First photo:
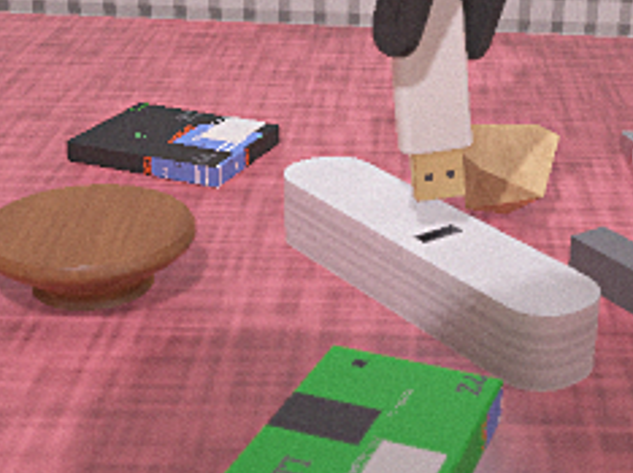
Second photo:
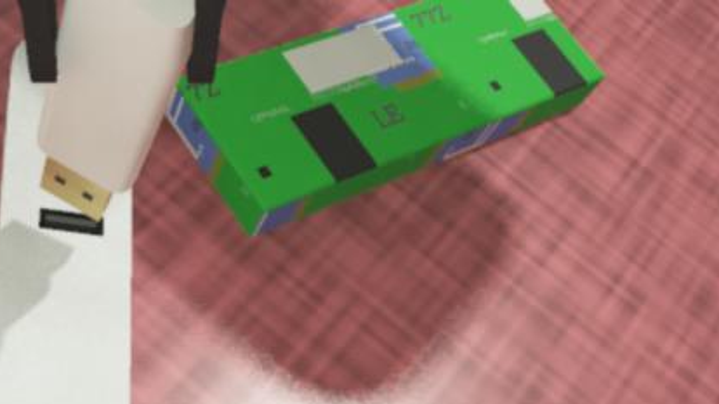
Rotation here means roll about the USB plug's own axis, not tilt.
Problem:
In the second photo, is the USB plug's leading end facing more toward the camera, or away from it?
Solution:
Away
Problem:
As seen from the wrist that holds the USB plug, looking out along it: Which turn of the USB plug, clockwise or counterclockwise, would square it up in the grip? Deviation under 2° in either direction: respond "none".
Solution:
Counterclockwise
